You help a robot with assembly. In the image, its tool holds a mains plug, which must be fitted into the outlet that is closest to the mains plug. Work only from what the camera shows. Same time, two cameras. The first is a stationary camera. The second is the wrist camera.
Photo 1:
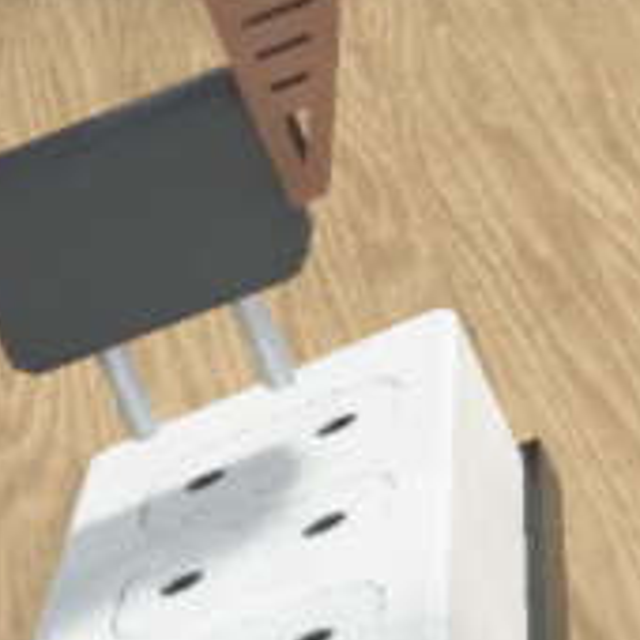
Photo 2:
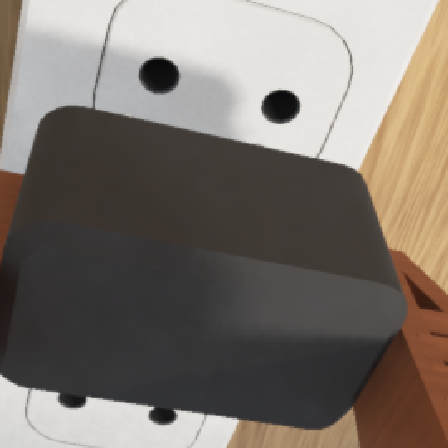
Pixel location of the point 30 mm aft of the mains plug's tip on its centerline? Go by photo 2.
[194, 283]
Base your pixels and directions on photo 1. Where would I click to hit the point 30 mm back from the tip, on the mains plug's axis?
[124, 201]
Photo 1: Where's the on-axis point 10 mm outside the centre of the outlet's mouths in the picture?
[238, 386]
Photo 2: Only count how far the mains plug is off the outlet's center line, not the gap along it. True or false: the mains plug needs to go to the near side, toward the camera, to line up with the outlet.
True
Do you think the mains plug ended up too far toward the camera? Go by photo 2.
No
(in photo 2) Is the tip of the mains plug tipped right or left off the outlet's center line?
Left
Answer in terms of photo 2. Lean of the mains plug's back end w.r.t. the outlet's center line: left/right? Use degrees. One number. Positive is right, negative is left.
+2
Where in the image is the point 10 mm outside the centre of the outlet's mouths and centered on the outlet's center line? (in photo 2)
[221, 125]
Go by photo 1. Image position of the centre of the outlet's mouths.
[270, 452]
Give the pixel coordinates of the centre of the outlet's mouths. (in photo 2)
[220, 91]
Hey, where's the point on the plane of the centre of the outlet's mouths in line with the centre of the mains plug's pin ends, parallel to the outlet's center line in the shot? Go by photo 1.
[244, 472]
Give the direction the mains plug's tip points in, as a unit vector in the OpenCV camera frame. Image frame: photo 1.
[0.38, 0.88, 0.29]
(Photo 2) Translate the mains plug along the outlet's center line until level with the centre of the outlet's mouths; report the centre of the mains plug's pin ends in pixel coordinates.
[192, 108]
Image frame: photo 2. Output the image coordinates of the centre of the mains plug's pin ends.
[190, 139]
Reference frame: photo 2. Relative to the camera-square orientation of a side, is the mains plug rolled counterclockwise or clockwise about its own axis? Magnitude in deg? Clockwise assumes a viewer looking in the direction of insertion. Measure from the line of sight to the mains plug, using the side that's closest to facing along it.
Clockwise, 16°
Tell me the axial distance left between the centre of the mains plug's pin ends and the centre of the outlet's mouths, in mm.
9.1 mm
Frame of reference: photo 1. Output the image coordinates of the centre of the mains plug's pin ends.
[214, 411]
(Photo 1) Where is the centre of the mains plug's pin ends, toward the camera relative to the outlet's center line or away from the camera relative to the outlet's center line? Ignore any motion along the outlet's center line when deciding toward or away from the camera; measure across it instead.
Toward
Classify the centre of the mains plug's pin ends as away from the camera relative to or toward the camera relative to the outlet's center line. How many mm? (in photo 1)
Toward, 3.2 mm
